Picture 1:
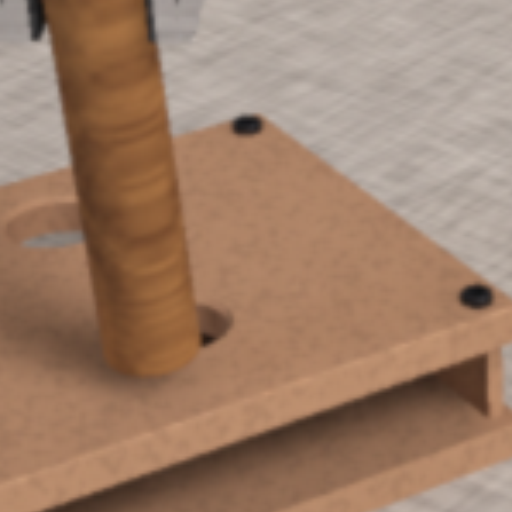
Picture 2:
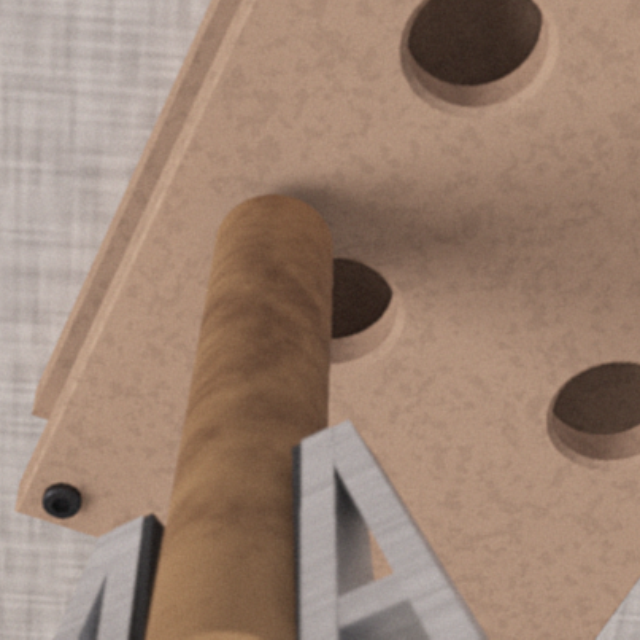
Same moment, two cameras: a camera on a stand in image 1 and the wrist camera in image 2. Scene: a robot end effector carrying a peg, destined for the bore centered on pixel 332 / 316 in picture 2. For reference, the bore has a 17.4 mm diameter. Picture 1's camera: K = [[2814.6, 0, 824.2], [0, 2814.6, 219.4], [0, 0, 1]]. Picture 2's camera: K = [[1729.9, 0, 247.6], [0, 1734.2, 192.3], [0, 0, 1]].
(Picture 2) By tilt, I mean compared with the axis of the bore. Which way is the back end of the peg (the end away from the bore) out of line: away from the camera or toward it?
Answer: Toward it
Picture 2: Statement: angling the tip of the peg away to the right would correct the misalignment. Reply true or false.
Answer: false
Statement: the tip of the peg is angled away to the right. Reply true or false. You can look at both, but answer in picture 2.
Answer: true
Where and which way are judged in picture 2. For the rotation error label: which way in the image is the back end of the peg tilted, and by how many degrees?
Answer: Left, 3°
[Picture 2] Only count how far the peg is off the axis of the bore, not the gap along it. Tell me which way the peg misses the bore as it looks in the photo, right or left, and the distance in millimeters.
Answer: Left, 7 millimeters
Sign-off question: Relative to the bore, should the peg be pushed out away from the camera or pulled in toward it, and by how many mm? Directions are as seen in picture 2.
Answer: Out away from the camera, 14 mm
